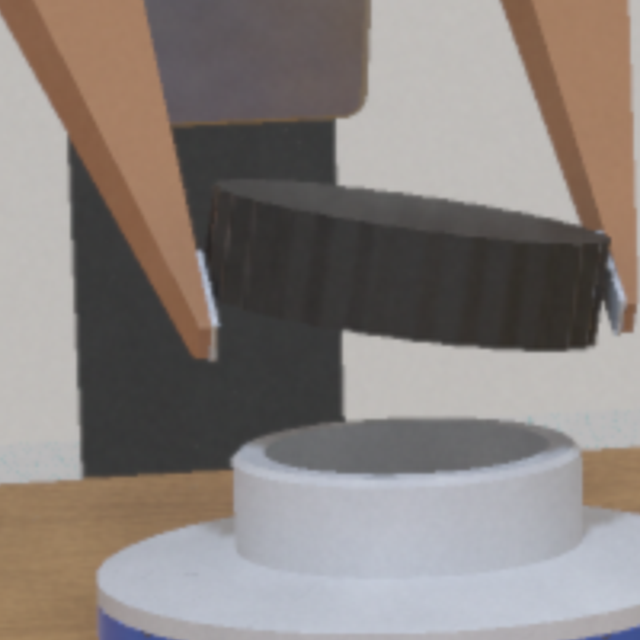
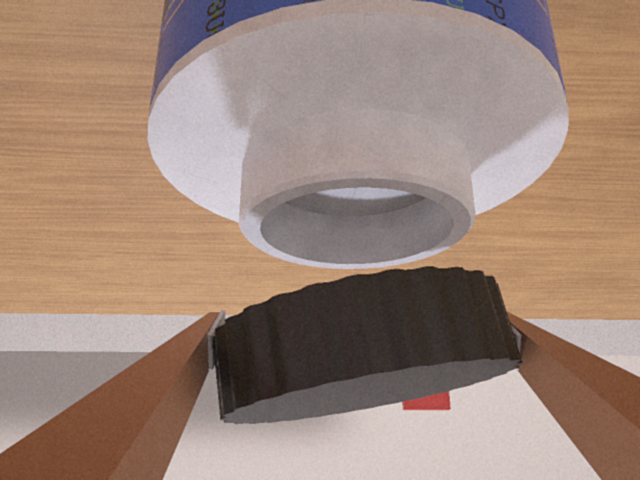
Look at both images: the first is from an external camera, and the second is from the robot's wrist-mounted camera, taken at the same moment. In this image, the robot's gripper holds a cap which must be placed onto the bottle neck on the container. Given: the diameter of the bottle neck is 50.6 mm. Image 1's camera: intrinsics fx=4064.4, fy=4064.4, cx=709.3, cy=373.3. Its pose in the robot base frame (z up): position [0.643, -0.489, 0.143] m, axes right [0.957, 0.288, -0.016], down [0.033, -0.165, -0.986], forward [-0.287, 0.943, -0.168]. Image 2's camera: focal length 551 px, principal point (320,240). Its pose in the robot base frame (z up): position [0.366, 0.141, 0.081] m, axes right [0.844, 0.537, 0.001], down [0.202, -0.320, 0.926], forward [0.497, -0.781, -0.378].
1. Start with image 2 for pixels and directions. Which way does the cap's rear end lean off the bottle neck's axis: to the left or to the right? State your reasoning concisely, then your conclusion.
Leading end at (355,318)
10 mm back along its center line: (365,367)
If it were straight, that would be at (356,368)
The difference has a component of 8.5 px to the right
At about 5.09 px/mm, that's 8.5 / 5.09 = 1.7 mm
Its rear end leans asin(1.7 / 10) = 10° that way, so its leading end points to the left
Answer: right
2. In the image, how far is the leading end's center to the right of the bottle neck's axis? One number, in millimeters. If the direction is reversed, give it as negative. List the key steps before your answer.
Leading end at (355,318), bottle neck at (355,232)
Gap along the axis ≈ 19.2 mm
Pushed straight on, it lands at (353,231)
Its miss has a component of 2.6 px to the left
Scale that way ≈ 4.62 px/mm
Offset = 2.6 / 4.62 = 0.6 mm
Answer: -0.6
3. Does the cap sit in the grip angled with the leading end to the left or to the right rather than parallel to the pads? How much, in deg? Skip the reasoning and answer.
left, 10°
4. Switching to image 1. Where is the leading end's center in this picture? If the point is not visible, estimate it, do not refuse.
(399,316)
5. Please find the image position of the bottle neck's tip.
(407,447)
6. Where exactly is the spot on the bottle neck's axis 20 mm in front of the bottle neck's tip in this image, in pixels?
(403,310)
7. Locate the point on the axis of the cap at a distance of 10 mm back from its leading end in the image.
(408,247)
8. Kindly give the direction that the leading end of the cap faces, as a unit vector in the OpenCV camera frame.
[-0.14, 0.98, 0.12]
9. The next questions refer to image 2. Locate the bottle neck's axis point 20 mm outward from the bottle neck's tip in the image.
(358,322)
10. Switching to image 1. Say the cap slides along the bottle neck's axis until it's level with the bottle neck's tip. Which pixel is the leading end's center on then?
(403,447)
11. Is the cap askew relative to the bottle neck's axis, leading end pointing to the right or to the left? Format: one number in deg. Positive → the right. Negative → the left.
-9
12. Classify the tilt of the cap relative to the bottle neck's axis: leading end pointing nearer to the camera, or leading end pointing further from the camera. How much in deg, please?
nearer, 2°
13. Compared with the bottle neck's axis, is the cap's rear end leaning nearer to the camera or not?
no
